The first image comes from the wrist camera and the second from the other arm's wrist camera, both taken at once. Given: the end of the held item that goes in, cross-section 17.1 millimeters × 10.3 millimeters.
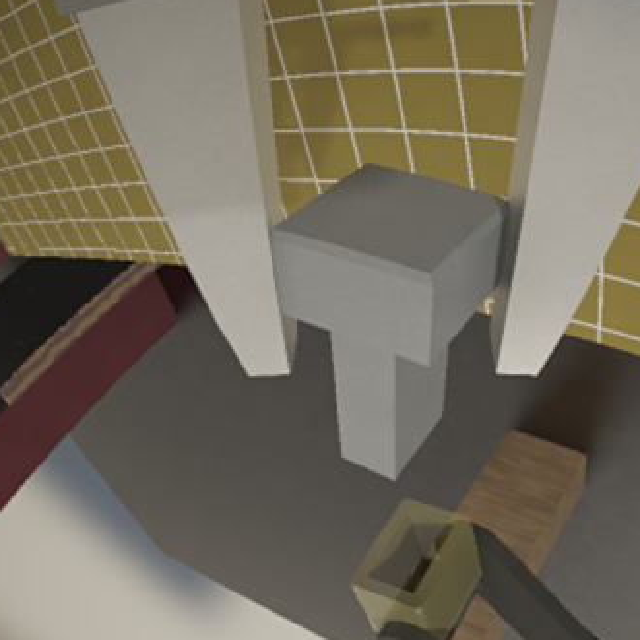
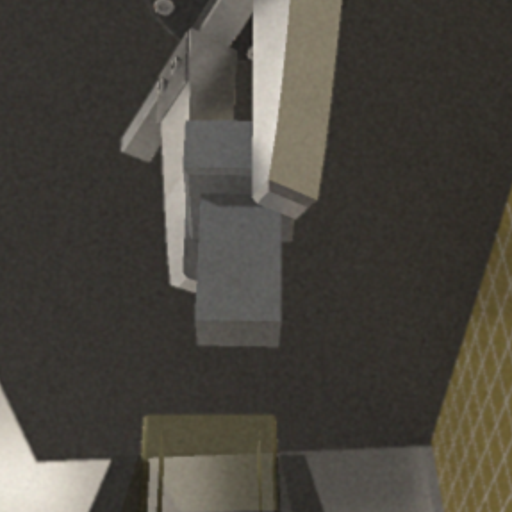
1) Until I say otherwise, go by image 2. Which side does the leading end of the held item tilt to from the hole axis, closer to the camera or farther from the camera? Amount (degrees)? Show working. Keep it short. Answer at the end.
Leading end at (238, 333)
30 mm back along its center line: (240, 212)
If it were straight, that would be at (236, 235)
The difference has a component of 25.4 px closer to the camera
At about 3.64 px/mm, that's 25.4 / 3.64 = 7.0 mm
Its rear end leans asin(7.0 / 30) = 13° that way, so its leading end points farther from the camera
Final answer: 13 degrees farther

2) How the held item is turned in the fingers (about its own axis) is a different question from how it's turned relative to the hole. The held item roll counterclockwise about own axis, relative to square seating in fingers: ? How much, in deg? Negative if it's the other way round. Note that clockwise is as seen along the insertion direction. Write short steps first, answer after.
Across its leading end, its midline runs from (196, 332) to (279, 334)
Square in the fingers, that would run from (201, 322) to (273, 344)
So it's rolled about 30° clockwise
Final answer: -30

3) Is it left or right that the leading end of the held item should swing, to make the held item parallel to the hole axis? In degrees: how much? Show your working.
Leading end at (238, 333)
30 mm back along its center line: (240, 212)
If it were straight, that would be at (236, 235)
The difference has a component of 4.3 px right
At about 4.51 px/mm, that's 4.3 / 4.51 = 1.0 mm
Its rear end leans asin(1.0 / 30) = 2° that way, so its leading end points left
Final answer: 2 degrees right

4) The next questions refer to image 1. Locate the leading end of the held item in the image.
(393, 435)

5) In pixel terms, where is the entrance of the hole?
(411, 550)

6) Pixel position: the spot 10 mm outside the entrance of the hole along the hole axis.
(400, 520)

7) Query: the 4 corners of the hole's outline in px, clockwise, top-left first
(408, 511), (454, 525), (413, 593), (366, 576)

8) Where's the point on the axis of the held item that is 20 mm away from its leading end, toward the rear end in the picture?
(393, 350)

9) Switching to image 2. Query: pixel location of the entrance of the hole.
(210, 442)

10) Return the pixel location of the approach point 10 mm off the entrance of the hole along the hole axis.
(210, 400)

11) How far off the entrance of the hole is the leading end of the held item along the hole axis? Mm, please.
27.6 mm

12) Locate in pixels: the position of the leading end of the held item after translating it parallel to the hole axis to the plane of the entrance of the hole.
(240, 443)

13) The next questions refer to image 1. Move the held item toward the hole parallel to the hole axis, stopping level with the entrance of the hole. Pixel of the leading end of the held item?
(422, 529)

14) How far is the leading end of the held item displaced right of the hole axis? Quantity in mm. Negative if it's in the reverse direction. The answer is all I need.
3.6

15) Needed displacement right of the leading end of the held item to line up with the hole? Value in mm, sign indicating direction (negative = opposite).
-3.6
